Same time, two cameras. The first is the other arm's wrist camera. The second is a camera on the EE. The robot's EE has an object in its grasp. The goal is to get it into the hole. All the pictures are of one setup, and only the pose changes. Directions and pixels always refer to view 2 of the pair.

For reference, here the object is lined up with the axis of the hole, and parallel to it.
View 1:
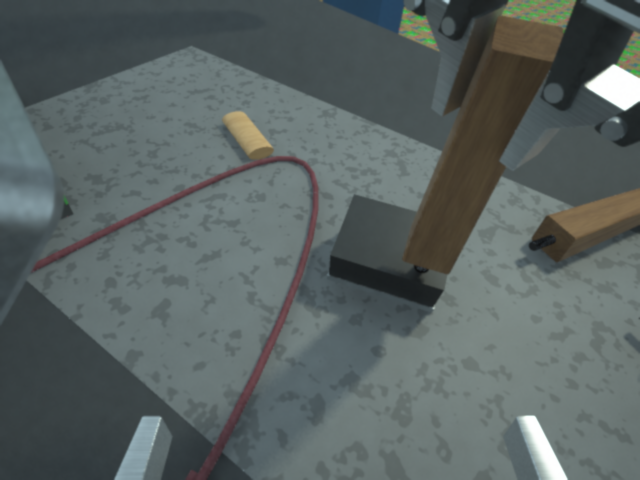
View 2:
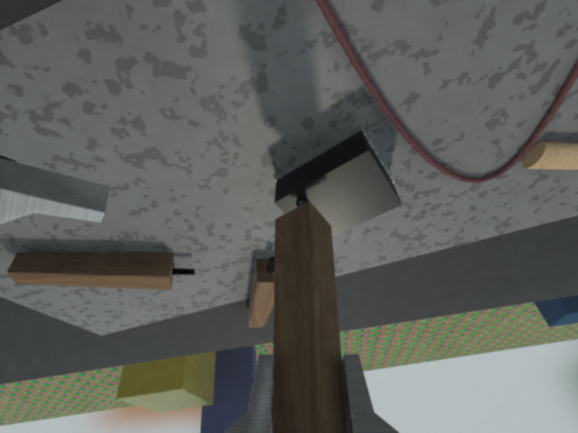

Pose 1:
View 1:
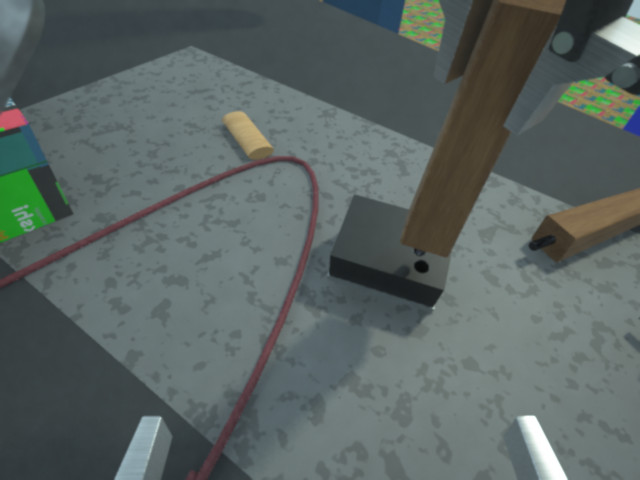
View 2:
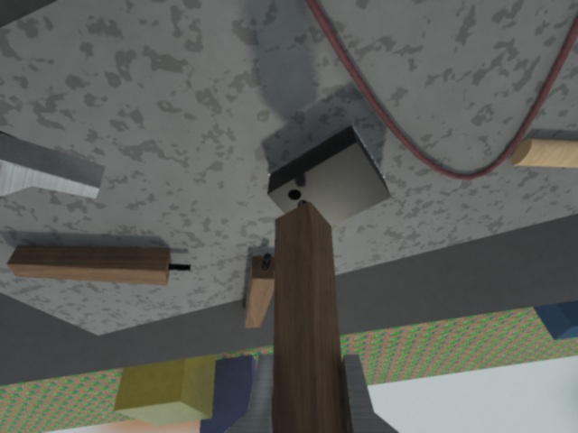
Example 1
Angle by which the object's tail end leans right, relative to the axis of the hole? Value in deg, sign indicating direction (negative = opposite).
0
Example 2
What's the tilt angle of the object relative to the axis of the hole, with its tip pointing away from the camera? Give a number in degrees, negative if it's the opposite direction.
-2

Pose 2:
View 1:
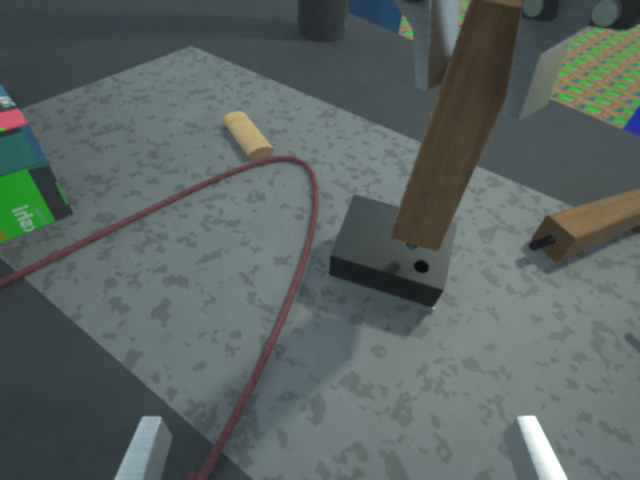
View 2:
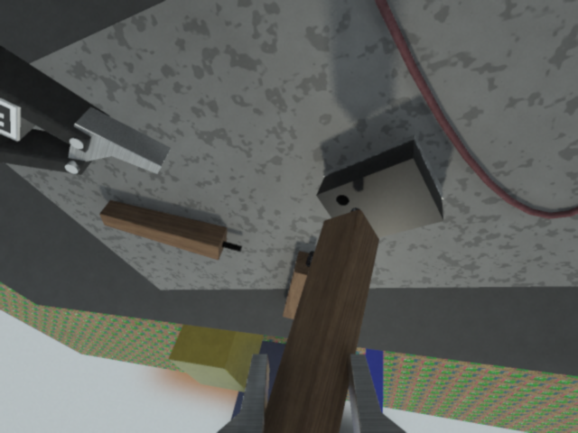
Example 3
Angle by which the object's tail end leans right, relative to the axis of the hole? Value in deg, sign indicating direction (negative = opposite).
0
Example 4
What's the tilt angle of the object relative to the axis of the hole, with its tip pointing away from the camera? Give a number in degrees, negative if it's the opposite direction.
0

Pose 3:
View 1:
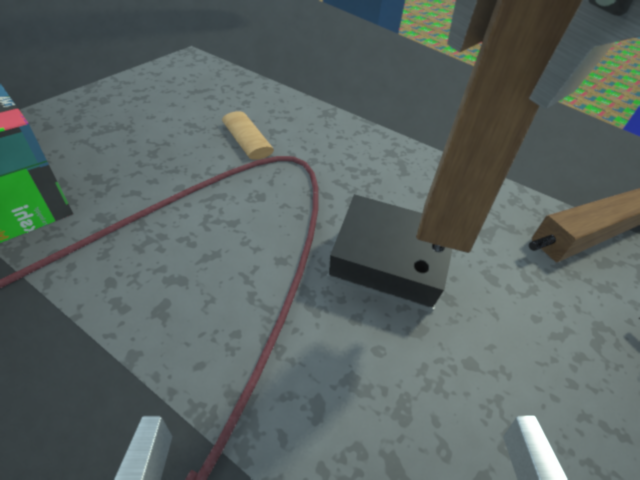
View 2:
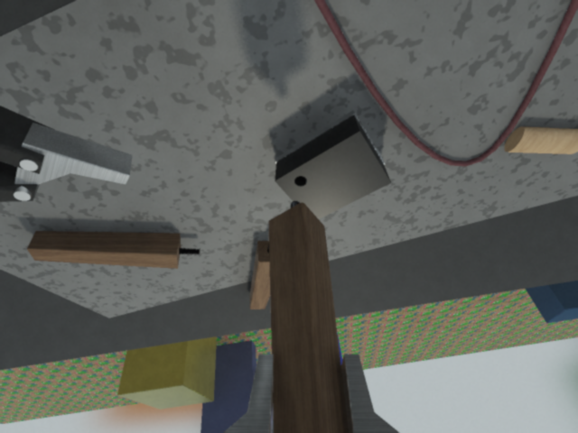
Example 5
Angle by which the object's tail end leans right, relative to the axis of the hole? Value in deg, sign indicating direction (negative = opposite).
2
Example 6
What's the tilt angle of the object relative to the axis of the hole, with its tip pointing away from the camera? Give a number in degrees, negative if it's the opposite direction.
0

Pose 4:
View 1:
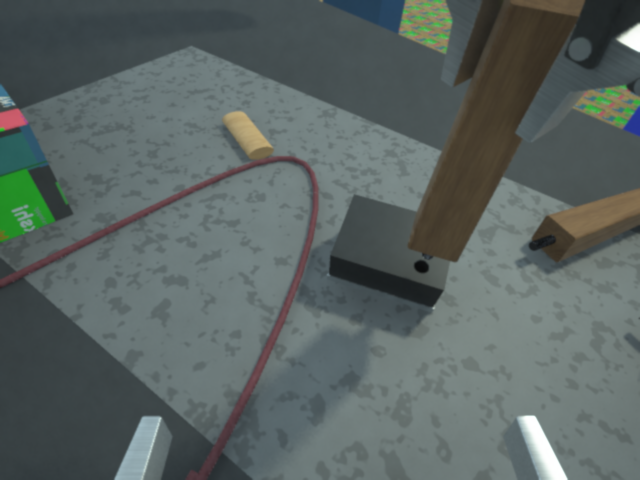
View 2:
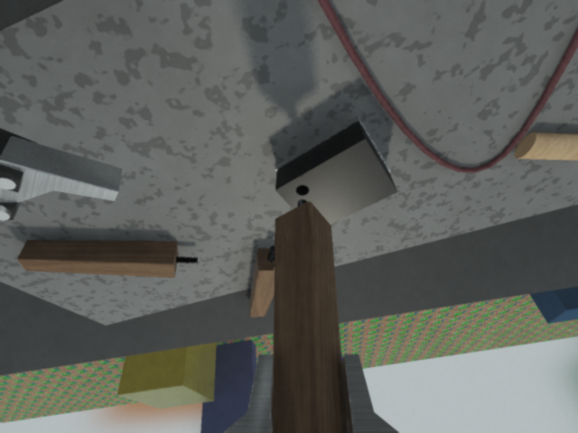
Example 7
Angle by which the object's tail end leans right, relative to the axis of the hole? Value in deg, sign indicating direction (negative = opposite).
0
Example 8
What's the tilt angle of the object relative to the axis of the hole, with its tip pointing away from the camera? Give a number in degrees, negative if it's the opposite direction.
0

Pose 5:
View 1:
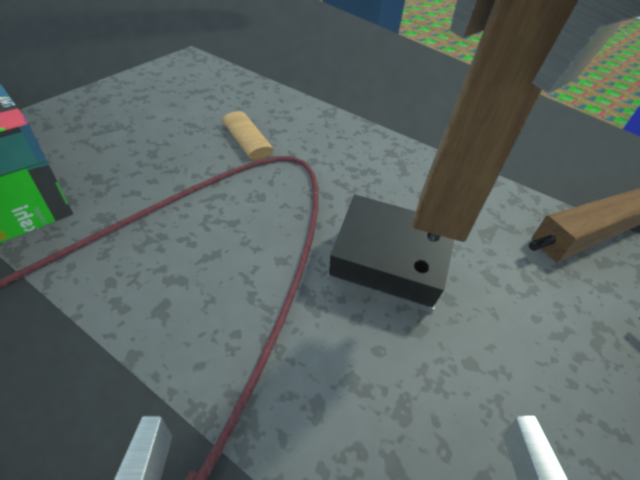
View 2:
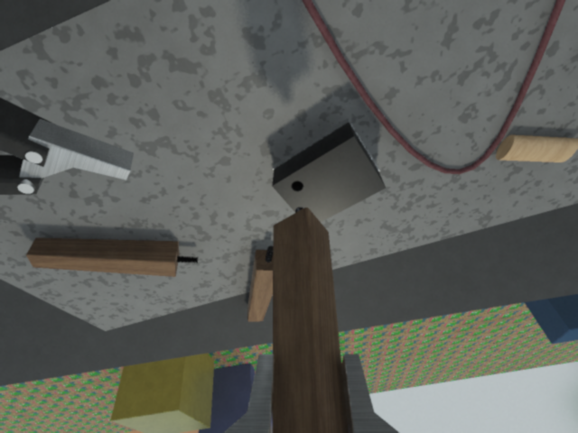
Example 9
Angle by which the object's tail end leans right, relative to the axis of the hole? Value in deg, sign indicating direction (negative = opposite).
1
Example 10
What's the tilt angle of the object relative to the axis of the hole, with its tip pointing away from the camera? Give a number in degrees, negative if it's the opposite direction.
0
